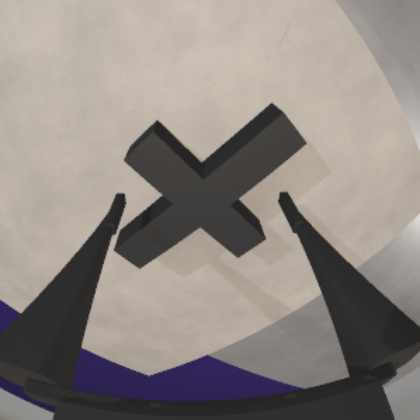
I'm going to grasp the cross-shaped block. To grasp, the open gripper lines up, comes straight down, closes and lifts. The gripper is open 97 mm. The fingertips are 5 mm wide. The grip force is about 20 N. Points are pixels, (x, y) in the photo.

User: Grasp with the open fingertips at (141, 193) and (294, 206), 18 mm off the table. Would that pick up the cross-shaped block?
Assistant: Yes.
